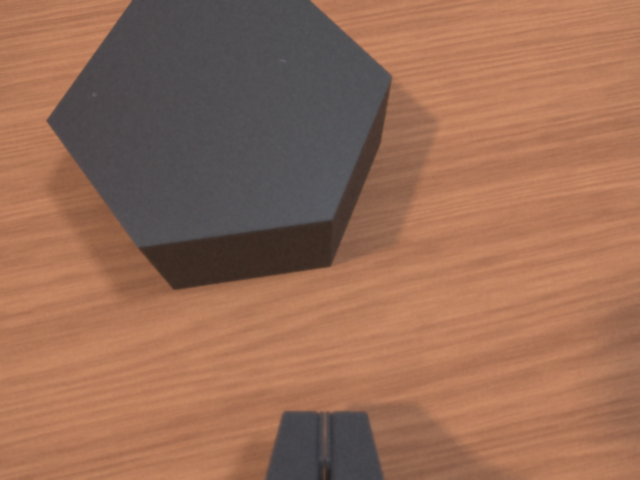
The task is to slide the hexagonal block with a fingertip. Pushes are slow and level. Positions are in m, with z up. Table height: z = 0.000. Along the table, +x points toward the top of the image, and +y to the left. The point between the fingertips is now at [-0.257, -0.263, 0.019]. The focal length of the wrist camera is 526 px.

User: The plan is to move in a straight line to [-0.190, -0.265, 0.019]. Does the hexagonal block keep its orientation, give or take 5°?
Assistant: No
